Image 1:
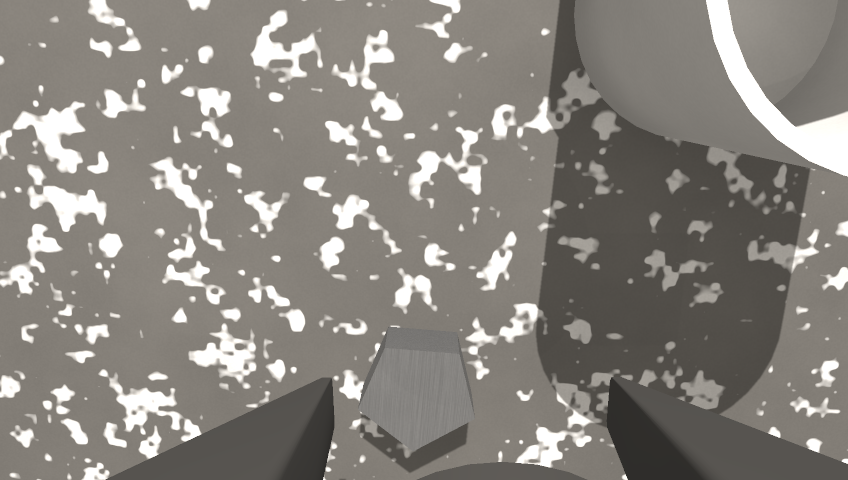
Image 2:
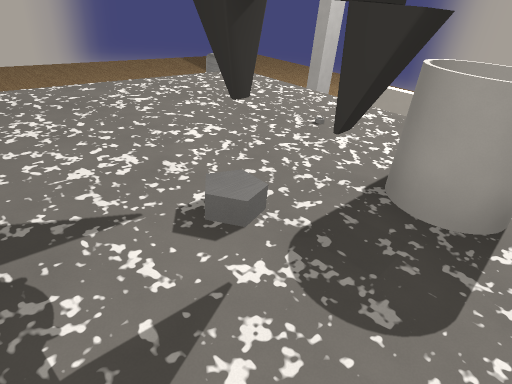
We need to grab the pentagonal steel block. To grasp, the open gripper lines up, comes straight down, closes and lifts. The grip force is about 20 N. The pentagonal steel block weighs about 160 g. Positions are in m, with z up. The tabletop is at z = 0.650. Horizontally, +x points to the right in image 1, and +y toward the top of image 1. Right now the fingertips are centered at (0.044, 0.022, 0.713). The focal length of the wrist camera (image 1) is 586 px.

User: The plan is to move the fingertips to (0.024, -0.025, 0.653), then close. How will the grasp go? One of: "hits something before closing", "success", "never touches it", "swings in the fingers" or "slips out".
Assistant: slips out

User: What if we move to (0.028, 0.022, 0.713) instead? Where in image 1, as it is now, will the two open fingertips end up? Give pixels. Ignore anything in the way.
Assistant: (274, 400) and (549, 400)

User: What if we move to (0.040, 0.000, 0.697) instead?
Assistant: (332, 441) and (575, 441)

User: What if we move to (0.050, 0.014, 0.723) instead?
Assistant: (353, 453) and (643, 453)

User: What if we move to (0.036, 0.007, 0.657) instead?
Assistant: (338, 359) and (538, 358)
